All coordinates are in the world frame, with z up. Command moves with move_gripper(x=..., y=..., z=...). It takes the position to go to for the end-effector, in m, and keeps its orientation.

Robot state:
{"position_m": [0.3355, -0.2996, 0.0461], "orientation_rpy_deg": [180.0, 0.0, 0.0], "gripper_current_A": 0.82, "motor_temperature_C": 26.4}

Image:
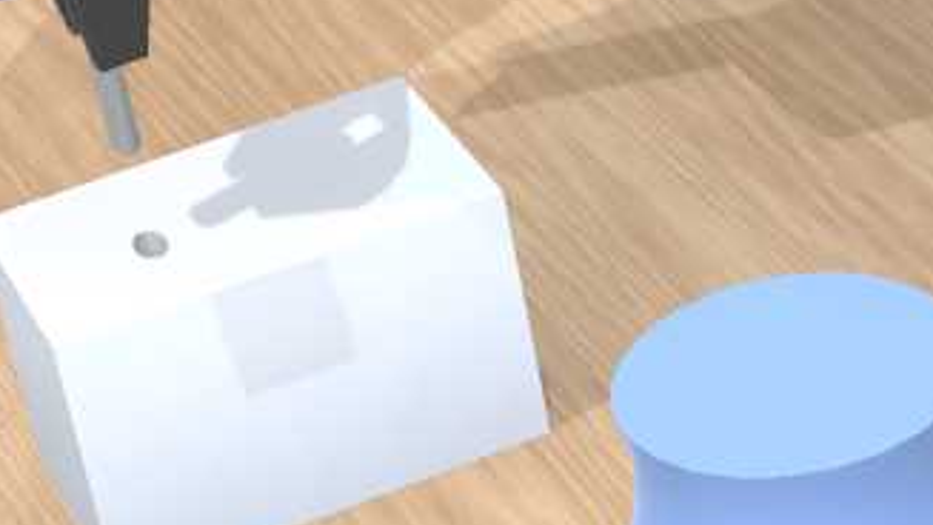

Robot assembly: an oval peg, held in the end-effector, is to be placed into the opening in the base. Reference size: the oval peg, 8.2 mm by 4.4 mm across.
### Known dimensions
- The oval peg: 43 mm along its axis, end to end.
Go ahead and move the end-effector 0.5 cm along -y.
move_gripper(x=0.3355, y=-0.3046, z=0.0461)
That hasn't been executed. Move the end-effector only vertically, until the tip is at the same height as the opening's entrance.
move_gripper(x=0.3355, y=-0.2996, z=0.0289)
